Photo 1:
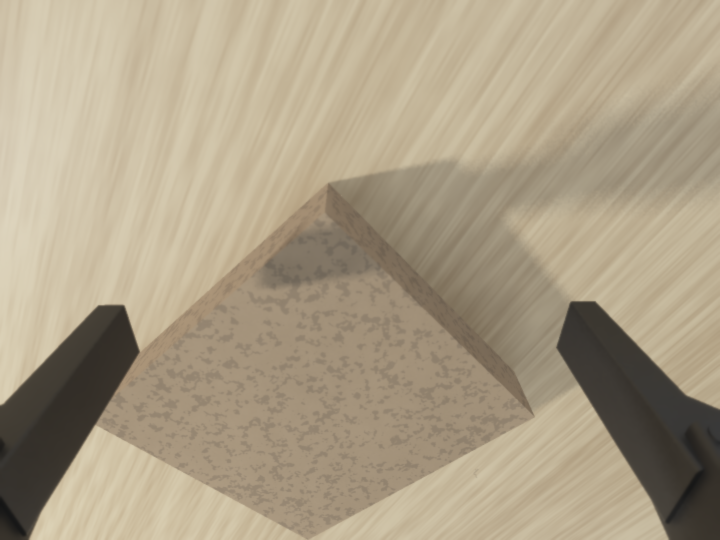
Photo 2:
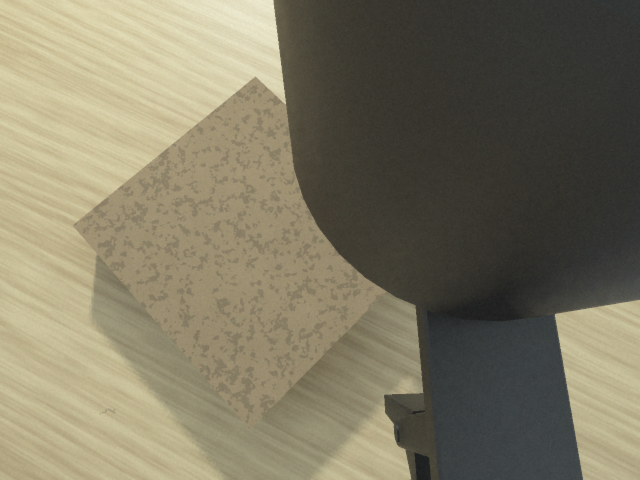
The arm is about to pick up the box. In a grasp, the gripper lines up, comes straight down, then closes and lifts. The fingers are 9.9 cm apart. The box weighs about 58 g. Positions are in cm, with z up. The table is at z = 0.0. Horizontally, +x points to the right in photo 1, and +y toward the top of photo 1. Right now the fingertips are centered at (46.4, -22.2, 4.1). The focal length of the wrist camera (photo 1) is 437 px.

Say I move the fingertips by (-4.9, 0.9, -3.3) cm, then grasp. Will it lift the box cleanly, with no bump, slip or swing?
No.

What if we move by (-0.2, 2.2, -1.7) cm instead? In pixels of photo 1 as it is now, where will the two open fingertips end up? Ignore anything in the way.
(127, 211) and (545, 210)

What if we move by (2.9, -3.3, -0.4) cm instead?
(277, 413) and (630, 408)

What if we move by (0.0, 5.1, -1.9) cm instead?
(105, 76) and (582, 78)

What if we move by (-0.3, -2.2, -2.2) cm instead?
(175, 339) and (506, 336)

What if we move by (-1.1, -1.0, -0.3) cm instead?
(103, 357) and (505, 352)

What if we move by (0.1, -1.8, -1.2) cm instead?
(171, 352) and (531, 348)

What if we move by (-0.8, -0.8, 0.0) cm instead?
(108, 356) and (523, 352)
